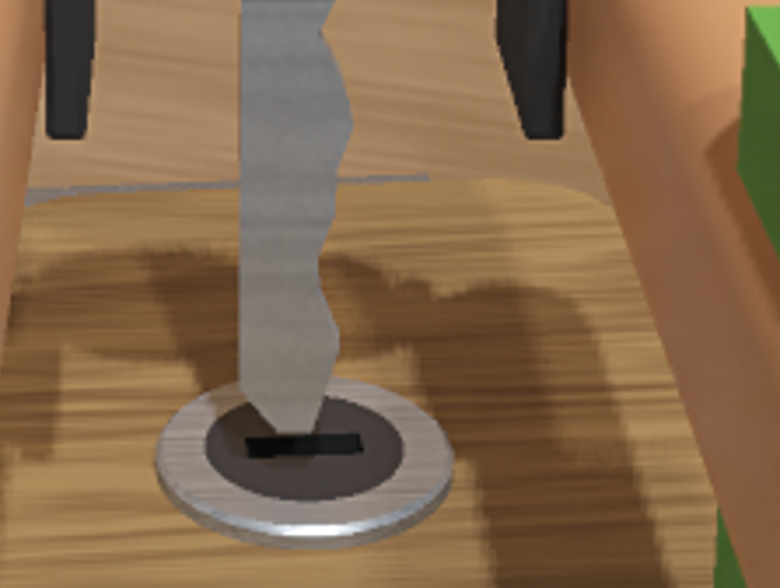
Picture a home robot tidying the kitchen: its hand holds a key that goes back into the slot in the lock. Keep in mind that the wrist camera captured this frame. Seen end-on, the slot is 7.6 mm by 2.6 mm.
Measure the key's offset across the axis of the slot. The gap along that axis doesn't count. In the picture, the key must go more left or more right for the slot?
More right
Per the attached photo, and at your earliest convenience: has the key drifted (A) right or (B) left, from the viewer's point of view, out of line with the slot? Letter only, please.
B
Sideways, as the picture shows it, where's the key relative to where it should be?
Too far left
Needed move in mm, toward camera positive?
-3.4 mm
